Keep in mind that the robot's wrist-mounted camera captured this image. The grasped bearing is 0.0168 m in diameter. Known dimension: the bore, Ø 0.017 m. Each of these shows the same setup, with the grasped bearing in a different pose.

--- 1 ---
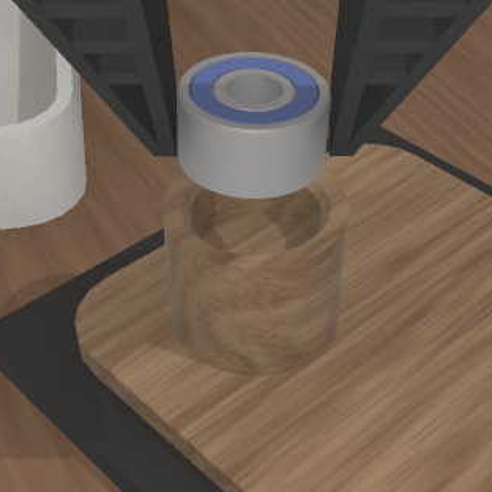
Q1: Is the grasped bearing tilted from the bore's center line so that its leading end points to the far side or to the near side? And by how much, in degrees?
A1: 0.9 degrees to the near side
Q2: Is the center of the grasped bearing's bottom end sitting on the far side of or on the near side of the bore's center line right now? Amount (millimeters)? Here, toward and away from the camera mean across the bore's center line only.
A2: 5.5 mm to the near side
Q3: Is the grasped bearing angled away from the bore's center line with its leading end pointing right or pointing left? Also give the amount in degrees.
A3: 2.2 degrees left

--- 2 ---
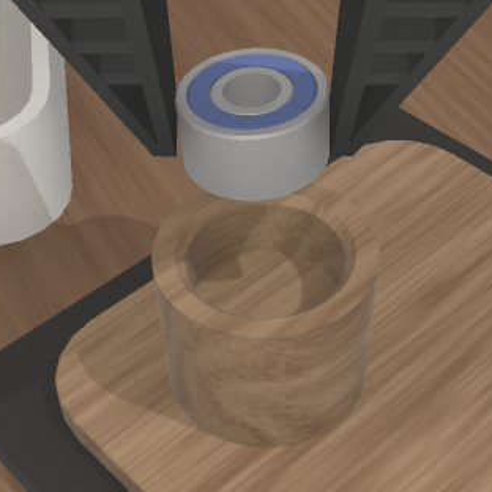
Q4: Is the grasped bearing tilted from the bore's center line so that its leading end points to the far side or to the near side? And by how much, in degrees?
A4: 1.1 degrees to the near side
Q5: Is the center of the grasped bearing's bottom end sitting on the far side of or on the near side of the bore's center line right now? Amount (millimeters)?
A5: 15.6 mm to the far side
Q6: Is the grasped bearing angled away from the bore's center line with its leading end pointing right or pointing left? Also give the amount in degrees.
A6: 2.2 degrees right

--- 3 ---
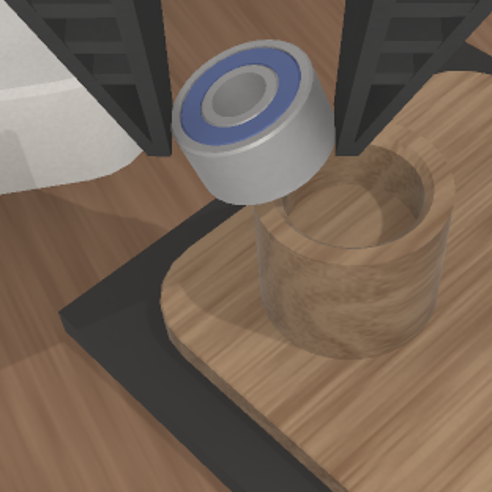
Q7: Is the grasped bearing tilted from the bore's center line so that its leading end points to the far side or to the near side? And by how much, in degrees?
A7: 1.4 degrees to the far side
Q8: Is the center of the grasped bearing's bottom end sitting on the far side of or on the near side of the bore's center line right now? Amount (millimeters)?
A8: 1.1 mm to the far side
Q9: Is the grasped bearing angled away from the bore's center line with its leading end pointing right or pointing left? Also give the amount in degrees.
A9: 19.0 degrees right

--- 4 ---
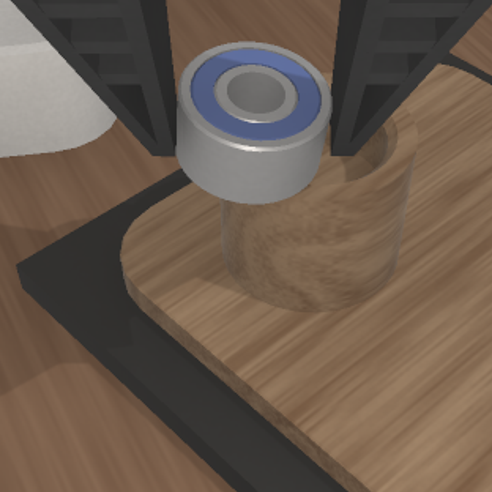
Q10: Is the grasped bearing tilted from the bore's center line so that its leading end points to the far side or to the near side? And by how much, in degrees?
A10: 6.0 degrees to the far side
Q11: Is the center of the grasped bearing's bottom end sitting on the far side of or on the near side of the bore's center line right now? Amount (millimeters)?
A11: 5.2 mm to the near side
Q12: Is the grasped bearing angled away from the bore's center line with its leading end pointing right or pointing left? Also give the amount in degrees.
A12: 6.6 degrees left

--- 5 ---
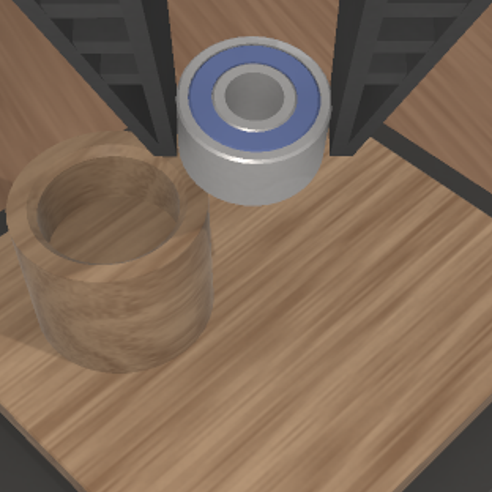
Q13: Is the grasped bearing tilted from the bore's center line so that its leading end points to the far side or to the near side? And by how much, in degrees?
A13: 10.3 degrees to the far side
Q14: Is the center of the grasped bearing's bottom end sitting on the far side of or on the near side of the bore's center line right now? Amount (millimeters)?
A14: 2.1 mm to the far side
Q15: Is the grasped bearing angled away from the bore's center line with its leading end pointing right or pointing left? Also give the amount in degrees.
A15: 1.2 degrees left

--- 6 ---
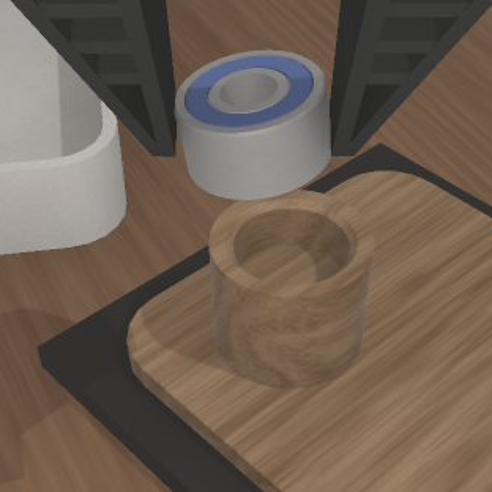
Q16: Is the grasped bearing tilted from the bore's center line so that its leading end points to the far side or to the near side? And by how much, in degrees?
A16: 0.4 degrees to the near side
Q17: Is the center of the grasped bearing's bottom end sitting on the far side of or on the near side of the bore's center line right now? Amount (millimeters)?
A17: 14.3 mm to the near side
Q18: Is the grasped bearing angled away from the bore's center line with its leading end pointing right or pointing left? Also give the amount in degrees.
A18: 8.8 degrees right

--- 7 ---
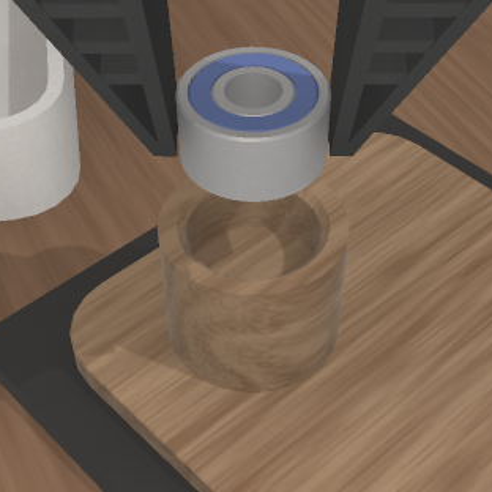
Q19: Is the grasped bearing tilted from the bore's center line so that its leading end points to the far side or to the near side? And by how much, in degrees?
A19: 0.0 degrees
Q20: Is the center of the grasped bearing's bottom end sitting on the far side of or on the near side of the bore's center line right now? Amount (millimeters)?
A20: 0.0 mm
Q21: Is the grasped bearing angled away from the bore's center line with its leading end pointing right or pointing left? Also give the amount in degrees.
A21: 0.0 degrees

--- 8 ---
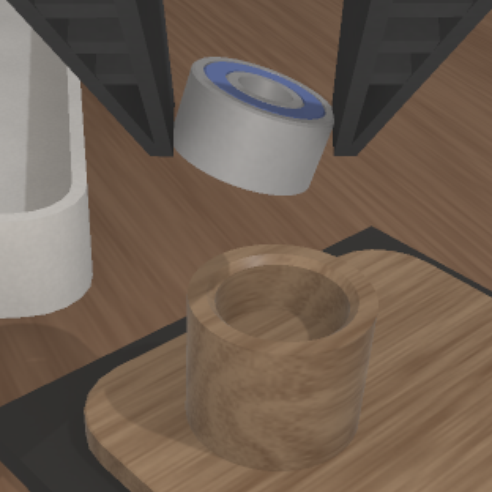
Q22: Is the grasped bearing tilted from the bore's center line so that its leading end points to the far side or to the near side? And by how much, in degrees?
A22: 6.0 degrees to the near side
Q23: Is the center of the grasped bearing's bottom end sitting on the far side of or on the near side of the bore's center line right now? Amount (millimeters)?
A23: 1.3 mm to the far side
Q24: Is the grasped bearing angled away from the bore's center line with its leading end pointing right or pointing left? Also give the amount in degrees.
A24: 15.7 degrees left
